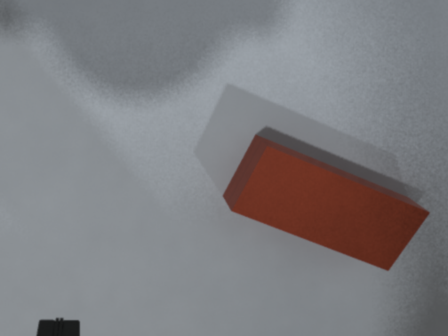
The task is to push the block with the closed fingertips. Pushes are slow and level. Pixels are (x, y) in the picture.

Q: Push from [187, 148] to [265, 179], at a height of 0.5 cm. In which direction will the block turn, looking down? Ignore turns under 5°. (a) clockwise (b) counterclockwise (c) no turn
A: c
